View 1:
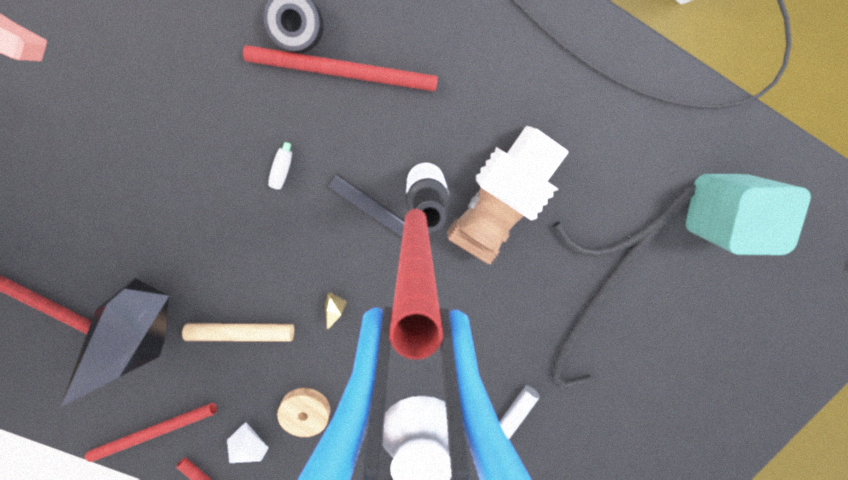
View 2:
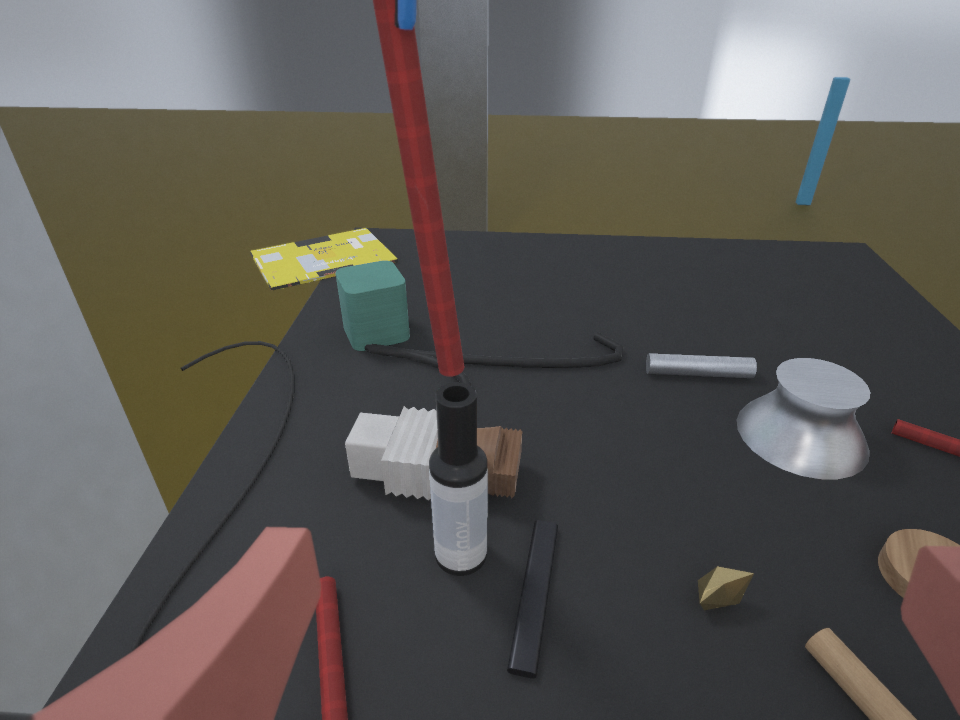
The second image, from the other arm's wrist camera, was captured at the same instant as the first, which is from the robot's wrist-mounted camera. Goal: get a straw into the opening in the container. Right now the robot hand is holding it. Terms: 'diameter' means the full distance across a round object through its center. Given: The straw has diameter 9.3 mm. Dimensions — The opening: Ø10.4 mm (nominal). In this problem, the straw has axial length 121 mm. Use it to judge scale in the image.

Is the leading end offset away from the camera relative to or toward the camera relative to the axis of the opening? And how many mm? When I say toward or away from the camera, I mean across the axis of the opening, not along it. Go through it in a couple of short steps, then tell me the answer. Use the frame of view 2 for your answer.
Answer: View 2: leading end at (451, 368), opening at (456, 393)
View 1: leading end at (415, 219), opening at (429, 217)
Let g be the gap along the axis, d the offset away from view 2's camera, and s the offset to the right in view 2
s ≈ -1.3 mm
In view 2 it looks 9.3 mm out along the axis: 0.79 g + 0.61 d = 9.3
In view 1 it looks -6.4 mm across the axis (right is positive): 0.89 d - 0.46 s = -6.4
Solving: g = 17.8 mm, d = -7.9 mm
So: 7.9 mm toward
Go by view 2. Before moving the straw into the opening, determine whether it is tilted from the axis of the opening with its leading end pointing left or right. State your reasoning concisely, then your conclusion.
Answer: Leading end at (451, 368)
50 mm back along its center line: (431, 243)
If it were straight, that would be at (447, 240)
The difference has a component of 15.9 px left
At about 3.17 px/mm, that's 15.9 / 3.17 = 5.0 mm
Its back end leans asin(5.0 / 50) = 6° that way, so its leading end points right
So: right
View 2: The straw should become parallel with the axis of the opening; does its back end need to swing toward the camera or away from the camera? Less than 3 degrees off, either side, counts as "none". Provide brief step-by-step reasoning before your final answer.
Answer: Leading end at (451, 368)
50 mm back along its center line: (431, 243)
If it were straight, that would be at (447, 240)
The difference has a component of 2.4 px toward the camera
At about 1.29 px/mm, that's 2.4 / 1.29 = 1.9 mm
Its back end leans asin(1.9 / 50) = 2° that way, so its leading end points away from the camera
So: none
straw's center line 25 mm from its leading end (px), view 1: (415, 230)
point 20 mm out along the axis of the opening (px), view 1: (431, 229)
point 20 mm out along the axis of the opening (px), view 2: (454, 351)
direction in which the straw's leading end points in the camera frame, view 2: [0.10, 0.79, 0.60]
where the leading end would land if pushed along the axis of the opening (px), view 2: (453, 406)
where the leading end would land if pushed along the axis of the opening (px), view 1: (415, 209)
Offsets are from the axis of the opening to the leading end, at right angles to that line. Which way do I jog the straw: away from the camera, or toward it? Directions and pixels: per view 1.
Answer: away
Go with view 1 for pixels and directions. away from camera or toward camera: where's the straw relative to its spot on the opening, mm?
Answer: toward camera, 4.5 mm
